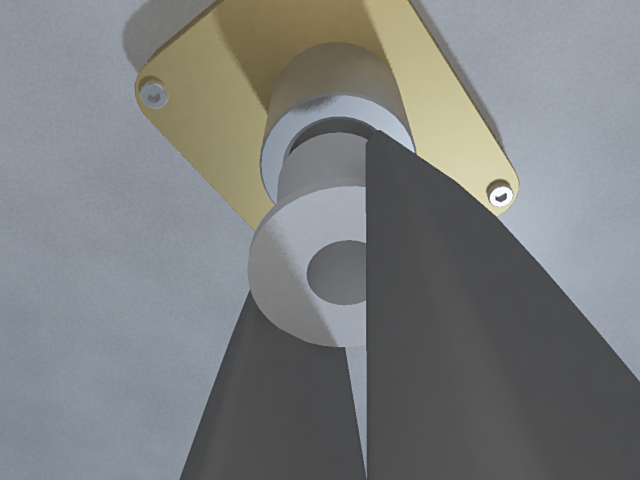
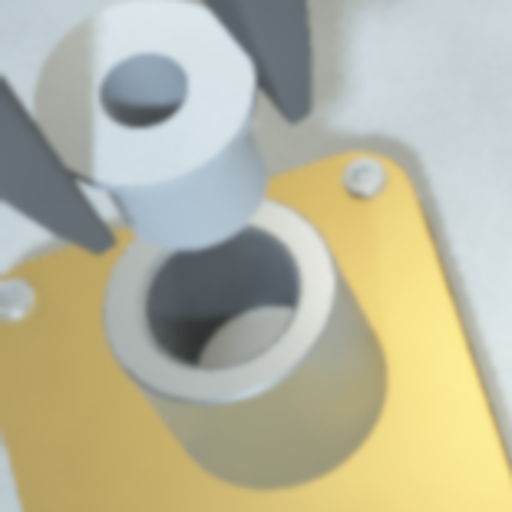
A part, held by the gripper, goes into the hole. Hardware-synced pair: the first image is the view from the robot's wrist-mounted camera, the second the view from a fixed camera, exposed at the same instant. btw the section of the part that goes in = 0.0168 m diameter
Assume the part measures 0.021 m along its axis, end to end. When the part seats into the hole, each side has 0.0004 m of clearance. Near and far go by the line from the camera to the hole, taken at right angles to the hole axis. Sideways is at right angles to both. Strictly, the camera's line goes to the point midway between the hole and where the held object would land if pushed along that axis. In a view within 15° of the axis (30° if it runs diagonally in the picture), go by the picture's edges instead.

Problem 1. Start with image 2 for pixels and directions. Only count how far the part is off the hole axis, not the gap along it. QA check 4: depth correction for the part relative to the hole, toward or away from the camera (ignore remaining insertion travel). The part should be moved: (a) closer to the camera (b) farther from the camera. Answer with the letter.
a

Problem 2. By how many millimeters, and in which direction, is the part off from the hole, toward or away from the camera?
4 mm away from the camera

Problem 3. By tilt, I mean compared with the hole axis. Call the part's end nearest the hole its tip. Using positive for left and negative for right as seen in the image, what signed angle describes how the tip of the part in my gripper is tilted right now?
2.2°

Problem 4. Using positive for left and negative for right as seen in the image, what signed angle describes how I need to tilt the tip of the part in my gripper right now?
-2.2°

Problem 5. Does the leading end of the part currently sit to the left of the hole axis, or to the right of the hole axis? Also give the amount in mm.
Right, 4 mm
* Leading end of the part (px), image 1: (336, 187)
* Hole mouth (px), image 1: (338, 168)
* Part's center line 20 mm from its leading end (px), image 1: (346, 270)
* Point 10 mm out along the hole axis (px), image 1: (339, 198)
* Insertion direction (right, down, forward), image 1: [0.01, -0.56, 0.83]
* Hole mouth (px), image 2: (219, 295)
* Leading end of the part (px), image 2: (191, 183)
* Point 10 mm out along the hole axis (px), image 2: (195, 257)
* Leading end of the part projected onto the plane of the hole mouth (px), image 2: (233, 250)
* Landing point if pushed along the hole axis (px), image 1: (334, 137)
